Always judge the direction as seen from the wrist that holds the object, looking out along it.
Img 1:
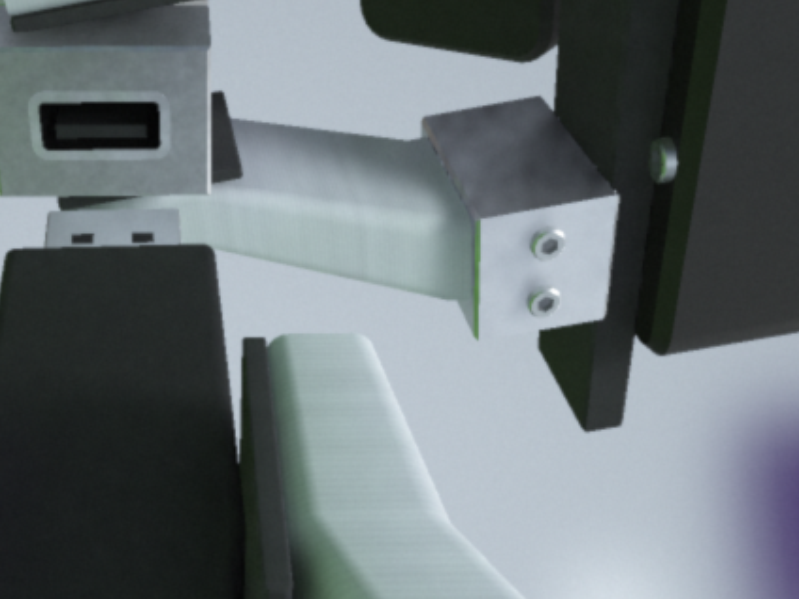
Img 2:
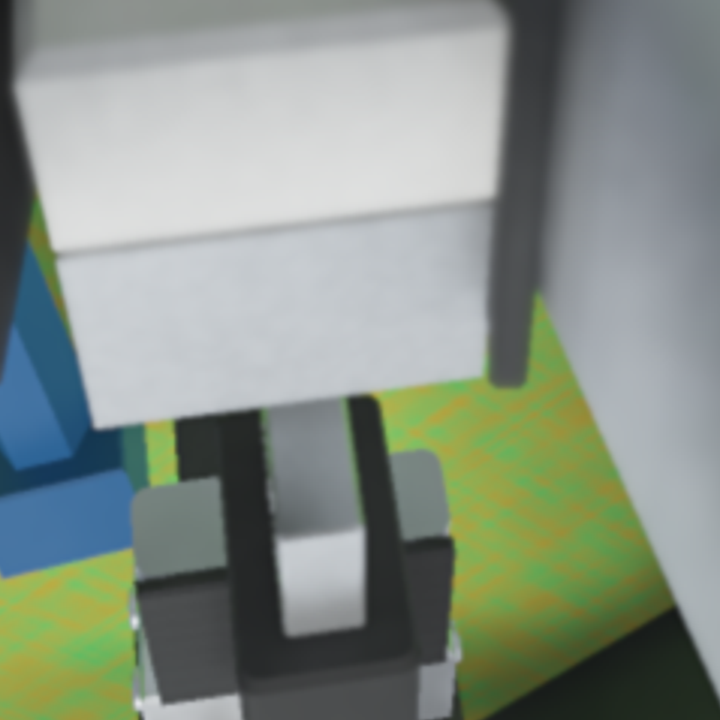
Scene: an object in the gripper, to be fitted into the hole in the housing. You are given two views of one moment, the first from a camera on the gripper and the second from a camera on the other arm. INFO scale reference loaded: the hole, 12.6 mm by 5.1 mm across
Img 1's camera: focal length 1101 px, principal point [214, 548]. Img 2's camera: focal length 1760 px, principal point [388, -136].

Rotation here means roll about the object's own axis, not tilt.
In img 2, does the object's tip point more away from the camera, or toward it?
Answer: Toward
